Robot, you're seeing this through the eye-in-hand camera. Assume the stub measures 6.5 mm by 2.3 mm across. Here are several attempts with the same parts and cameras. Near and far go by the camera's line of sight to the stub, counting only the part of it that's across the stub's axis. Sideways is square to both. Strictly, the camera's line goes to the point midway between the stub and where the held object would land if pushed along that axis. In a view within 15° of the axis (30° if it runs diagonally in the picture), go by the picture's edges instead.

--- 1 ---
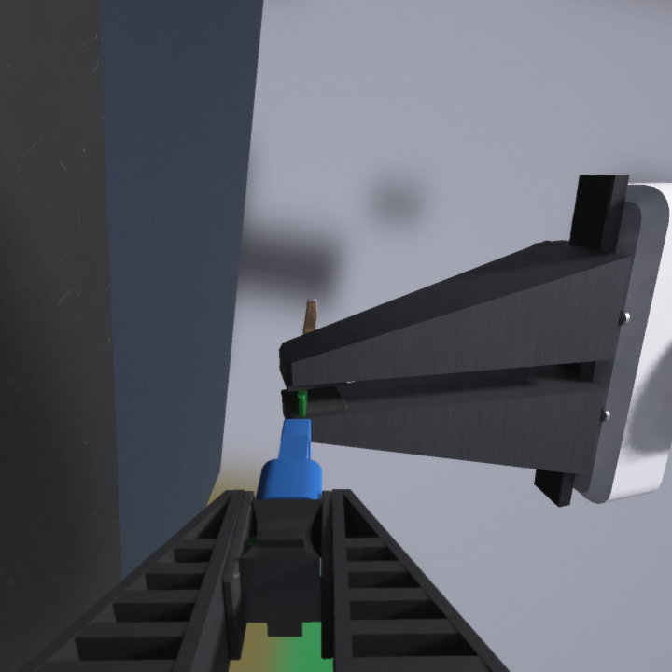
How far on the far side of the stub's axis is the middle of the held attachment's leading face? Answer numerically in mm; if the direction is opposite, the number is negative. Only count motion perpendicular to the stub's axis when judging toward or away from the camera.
0.0
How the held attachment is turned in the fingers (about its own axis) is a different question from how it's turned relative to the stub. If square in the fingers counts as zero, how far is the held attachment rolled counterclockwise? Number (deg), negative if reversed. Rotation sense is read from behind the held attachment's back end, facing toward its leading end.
0
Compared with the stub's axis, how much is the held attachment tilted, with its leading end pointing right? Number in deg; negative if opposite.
0
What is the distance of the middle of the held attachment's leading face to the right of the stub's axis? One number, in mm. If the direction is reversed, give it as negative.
0.0
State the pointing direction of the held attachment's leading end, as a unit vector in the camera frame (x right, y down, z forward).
[-0.02, -0.32, 0.95]
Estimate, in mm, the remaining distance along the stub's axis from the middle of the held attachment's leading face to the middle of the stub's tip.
16.3 mm

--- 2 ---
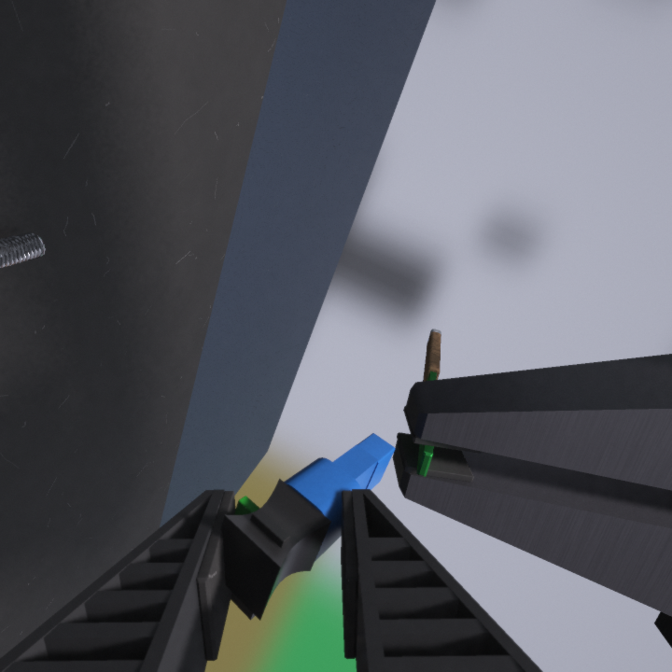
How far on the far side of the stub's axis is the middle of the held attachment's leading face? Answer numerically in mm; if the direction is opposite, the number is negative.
-0.8
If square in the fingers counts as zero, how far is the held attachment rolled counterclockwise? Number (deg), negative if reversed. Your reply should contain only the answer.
-21
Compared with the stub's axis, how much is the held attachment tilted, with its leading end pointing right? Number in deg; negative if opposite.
21
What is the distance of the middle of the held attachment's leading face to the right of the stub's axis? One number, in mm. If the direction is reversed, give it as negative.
-11.3
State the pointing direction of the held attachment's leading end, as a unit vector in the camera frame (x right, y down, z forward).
[0.56, -0.19, 0.81]
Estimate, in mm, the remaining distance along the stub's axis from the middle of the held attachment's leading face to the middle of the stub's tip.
2.1 mm

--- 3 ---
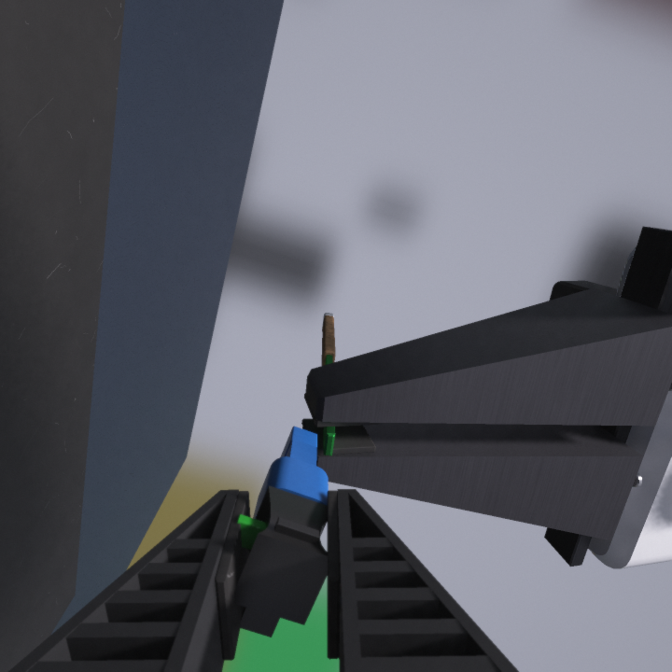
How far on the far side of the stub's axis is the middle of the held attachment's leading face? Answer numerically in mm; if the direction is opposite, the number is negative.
-0.3
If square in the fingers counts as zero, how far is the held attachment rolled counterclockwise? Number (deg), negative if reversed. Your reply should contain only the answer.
-21
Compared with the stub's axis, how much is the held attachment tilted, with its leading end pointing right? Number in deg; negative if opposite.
0
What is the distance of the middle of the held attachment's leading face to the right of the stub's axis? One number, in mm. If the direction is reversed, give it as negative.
-7.8
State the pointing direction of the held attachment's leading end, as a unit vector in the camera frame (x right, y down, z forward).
[-0.02, -0.22, 0.97]
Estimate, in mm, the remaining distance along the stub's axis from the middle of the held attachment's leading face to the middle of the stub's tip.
2.3 mm

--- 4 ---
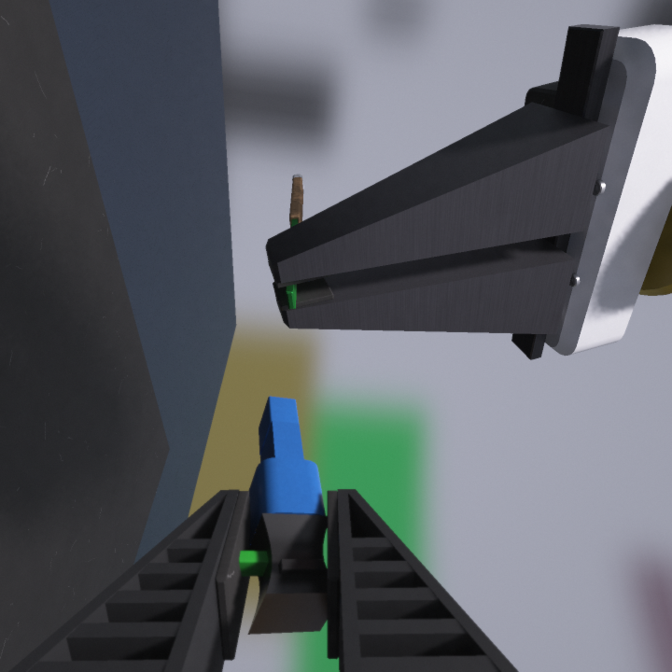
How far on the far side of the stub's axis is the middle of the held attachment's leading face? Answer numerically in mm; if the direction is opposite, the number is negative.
2.7
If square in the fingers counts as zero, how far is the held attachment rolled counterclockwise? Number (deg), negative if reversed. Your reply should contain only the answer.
-17
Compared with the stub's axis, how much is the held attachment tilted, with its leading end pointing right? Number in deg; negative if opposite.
-7
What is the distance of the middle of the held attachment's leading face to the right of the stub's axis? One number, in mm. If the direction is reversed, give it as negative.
-1.6
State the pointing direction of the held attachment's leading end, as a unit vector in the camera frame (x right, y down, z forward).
[-0.17, -0.58, 0.80]
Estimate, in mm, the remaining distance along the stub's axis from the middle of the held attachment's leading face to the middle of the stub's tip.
44.0 mm

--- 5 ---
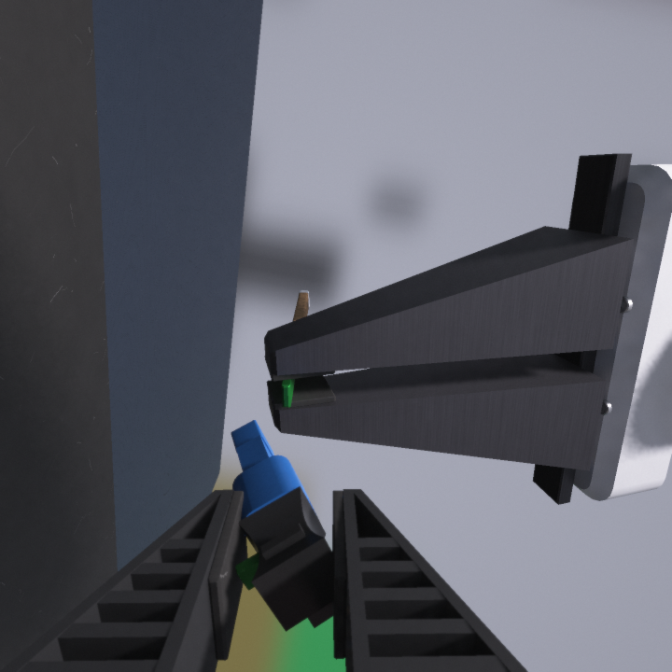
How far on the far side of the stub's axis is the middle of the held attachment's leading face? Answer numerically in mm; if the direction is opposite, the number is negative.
7.3
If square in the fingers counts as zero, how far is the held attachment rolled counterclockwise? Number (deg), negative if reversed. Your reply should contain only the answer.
22
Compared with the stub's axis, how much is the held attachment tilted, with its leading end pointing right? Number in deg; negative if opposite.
-18
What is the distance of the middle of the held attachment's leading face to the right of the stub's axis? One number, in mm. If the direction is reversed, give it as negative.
-5.7
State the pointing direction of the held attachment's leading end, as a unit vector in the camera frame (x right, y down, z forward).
[-0.35, -0.30, 0.89]
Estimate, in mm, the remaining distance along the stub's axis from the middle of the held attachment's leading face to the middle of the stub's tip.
12.6 mm

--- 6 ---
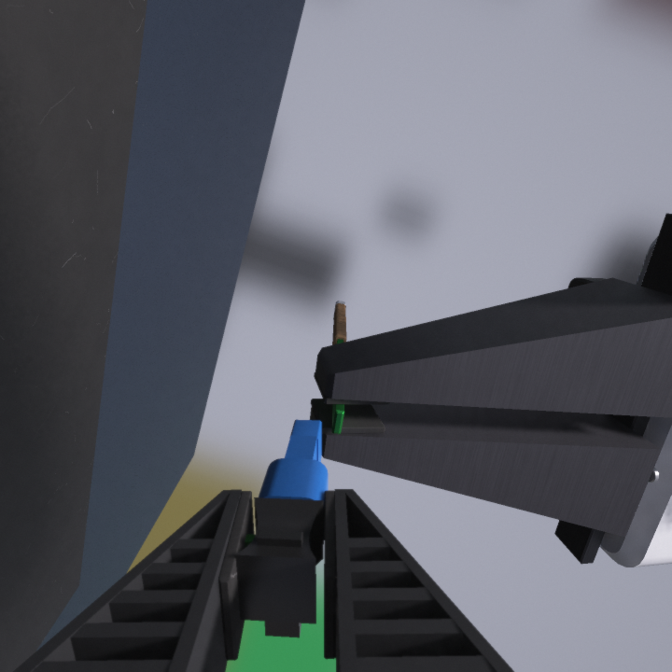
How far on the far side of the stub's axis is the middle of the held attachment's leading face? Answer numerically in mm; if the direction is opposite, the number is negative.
3.4
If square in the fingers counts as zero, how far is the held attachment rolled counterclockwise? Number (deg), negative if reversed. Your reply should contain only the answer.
0
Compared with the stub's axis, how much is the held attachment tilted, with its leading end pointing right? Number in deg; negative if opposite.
2
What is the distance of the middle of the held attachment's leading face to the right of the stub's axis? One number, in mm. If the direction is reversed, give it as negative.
-7.0
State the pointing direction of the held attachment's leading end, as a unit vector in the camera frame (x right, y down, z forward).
[0.05, -0.32, 0.95]
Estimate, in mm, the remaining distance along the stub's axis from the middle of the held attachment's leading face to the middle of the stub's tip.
2.7 mm

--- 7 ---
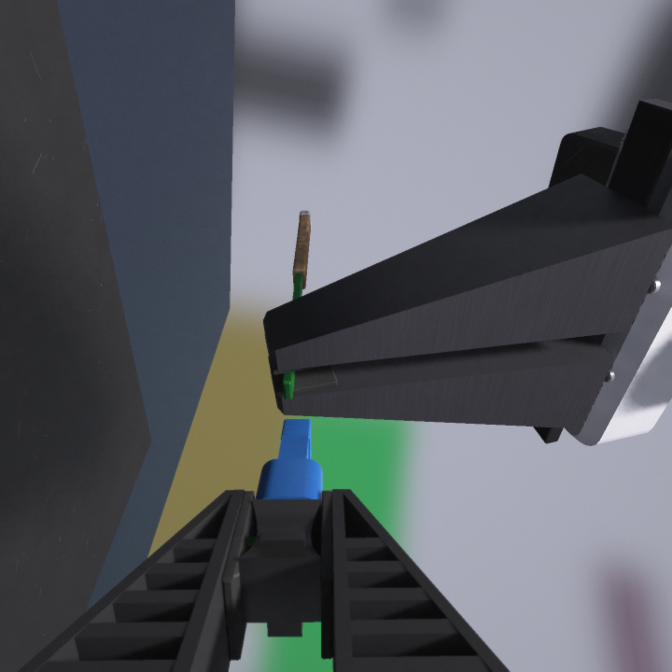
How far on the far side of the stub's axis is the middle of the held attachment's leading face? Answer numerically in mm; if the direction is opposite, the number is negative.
2.3
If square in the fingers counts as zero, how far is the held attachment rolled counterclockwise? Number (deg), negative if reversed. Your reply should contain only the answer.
0
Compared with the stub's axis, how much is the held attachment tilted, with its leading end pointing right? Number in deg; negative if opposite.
2
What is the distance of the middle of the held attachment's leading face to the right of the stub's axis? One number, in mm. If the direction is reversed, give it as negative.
3.6
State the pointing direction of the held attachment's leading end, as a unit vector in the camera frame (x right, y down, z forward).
[-0.02, -0.32, 0.95]
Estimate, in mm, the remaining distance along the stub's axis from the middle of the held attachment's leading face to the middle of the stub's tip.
13.3 mm

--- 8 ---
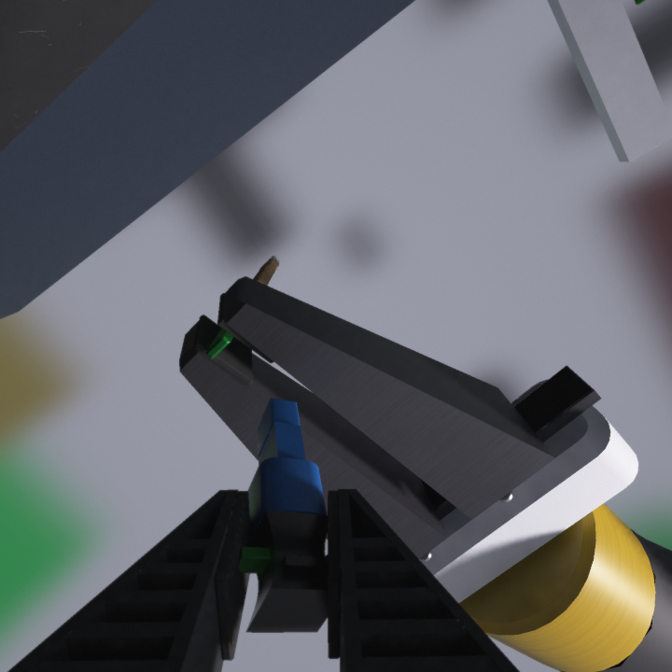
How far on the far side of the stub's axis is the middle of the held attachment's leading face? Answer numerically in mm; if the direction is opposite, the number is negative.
8.7
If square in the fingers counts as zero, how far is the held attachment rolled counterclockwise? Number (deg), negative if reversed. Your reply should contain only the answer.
-21
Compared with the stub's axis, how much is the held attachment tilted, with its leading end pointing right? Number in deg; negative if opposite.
-14
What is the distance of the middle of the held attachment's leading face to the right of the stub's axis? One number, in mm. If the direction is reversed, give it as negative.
18.6
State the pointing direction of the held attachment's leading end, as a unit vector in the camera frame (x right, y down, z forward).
[-0.17, -0.56, 0.81]
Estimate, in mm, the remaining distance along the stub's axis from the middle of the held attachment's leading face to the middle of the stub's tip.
4.6 mm
